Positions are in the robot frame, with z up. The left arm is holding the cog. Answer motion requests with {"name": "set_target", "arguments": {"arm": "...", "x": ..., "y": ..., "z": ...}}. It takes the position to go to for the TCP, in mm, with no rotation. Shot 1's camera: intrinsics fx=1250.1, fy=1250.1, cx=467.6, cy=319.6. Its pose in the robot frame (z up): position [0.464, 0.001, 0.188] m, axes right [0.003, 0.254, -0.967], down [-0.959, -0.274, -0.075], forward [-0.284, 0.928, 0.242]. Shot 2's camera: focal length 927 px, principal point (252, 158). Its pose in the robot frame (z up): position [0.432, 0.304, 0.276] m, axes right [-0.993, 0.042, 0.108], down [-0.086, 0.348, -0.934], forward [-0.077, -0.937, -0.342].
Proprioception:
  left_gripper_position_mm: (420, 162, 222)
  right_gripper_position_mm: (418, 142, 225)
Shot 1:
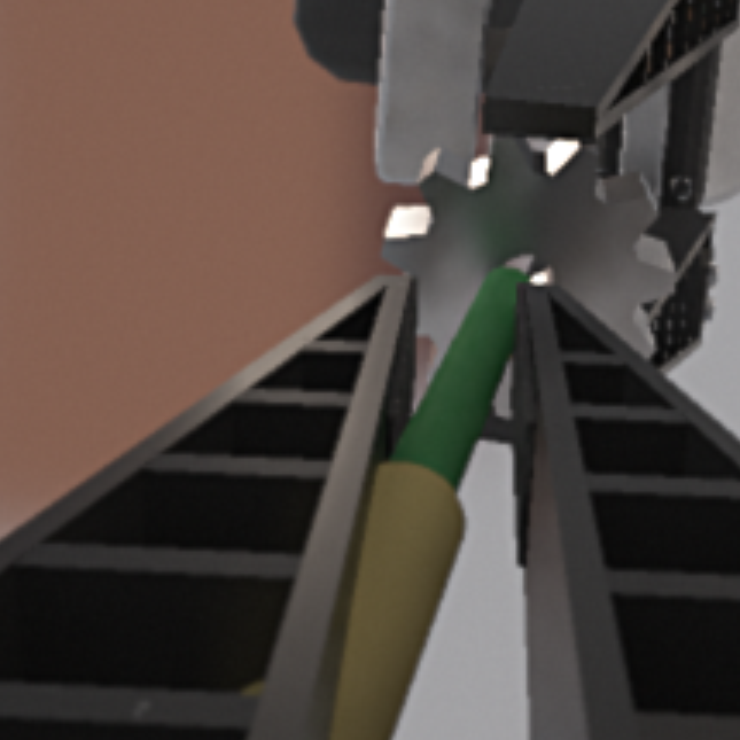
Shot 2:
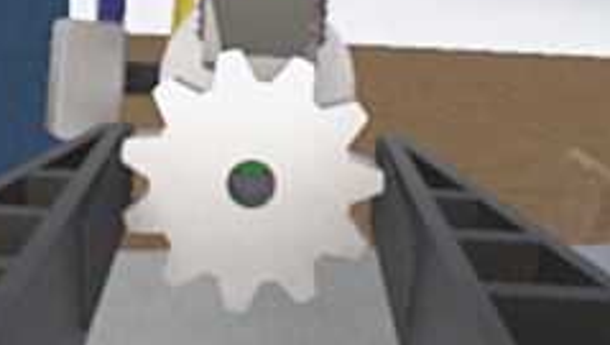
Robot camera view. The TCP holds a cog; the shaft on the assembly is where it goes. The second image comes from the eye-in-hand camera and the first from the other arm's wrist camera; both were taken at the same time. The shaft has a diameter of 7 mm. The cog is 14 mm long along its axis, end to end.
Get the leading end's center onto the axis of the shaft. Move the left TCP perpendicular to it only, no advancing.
{"name": "set_target", "arguments": {"arm": "left", "x": 420, "y": 162, "z": 224}}
